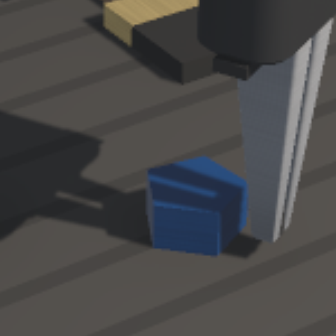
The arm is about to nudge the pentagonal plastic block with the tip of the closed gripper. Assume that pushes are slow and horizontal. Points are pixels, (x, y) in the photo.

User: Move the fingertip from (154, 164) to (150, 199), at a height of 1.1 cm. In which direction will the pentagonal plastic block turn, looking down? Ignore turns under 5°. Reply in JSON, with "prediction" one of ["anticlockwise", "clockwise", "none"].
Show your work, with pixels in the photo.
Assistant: In the photo, it goes mostly down.
The center of mass is at (193, 206).
The push's line passes left of the center of mass.
Pushing down, left of the center of mass, turns it counterclockwise.
Answer: {"prediction": "anticlockwise"}
